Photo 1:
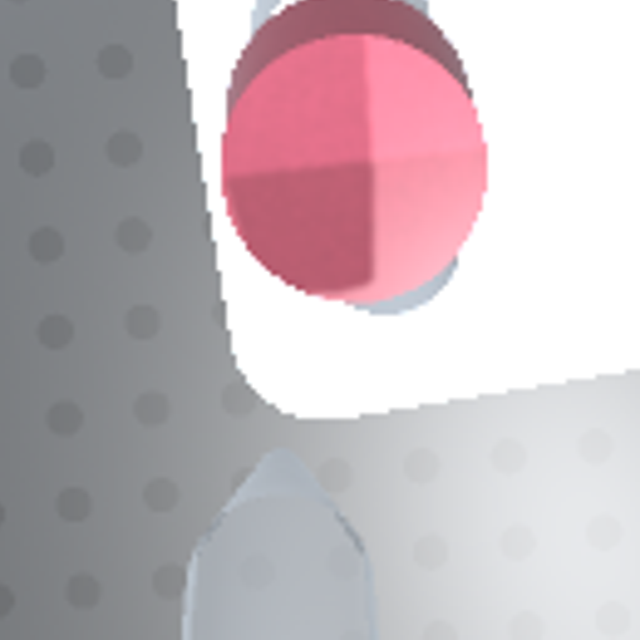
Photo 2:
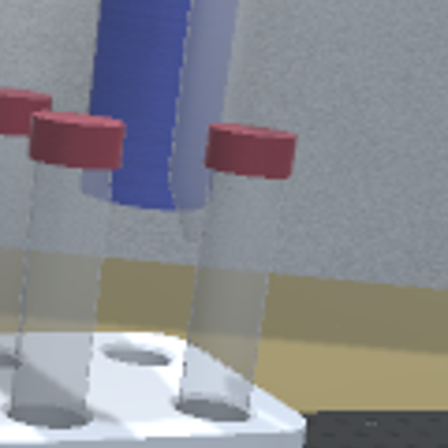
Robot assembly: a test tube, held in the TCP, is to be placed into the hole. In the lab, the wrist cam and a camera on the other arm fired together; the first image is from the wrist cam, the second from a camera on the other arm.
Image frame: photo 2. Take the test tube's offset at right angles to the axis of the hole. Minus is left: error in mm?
7.2 mm
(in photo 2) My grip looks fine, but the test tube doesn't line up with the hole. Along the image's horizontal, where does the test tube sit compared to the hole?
To the right of it.
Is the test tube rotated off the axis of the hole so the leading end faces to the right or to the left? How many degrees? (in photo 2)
0 deg
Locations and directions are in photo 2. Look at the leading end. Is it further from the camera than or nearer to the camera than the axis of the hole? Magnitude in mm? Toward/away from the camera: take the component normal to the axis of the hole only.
further, 6.4 mm
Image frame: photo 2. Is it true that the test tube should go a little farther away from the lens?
No
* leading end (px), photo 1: (281, 469)
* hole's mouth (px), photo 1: (386, 245)
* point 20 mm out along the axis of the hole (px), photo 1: (405, 399)
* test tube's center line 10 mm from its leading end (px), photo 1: (280, 579)
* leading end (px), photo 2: (191, 239)
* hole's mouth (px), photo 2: (138, 353)
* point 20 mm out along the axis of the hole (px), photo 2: (151, 250)
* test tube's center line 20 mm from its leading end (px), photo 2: (206, 133)
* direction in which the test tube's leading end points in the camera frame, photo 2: [-0.11, 0.95, 0.29]
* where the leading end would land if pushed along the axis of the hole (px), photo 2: (177, 349)
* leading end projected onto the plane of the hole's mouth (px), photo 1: (282, 290)
